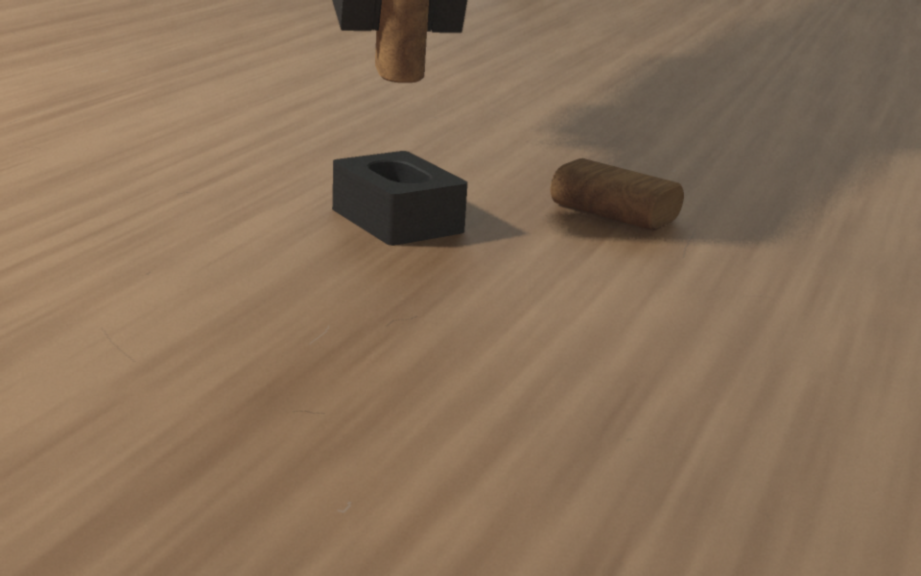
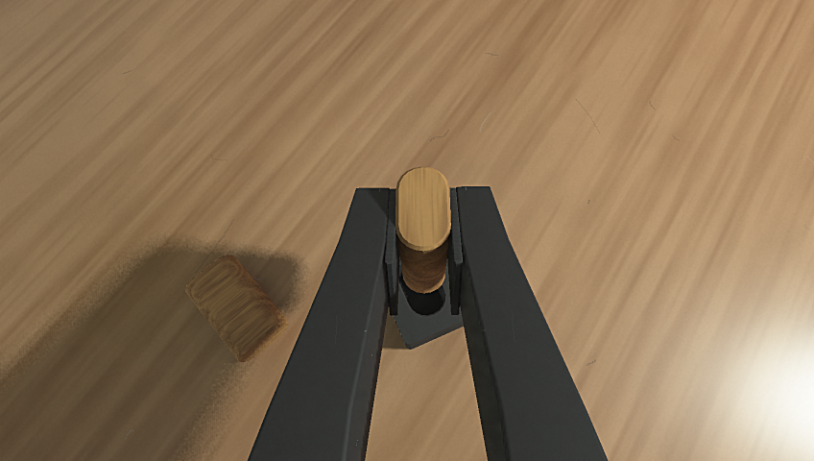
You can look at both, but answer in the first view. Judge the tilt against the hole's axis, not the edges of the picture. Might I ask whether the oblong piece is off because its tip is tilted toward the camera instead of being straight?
No

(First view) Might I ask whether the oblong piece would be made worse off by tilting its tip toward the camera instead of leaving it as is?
No

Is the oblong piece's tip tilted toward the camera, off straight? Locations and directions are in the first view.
No.

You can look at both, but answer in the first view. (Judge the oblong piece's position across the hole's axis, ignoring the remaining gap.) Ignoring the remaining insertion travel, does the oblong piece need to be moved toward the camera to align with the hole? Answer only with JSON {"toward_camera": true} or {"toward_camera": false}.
{"toward_camera": false}

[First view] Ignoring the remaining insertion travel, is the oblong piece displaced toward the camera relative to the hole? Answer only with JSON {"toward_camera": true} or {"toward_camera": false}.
{"toward_camera": true}

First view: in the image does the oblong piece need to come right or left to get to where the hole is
right

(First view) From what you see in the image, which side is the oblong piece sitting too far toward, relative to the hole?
The left

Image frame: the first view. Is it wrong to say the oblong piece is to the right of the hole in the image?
Yes
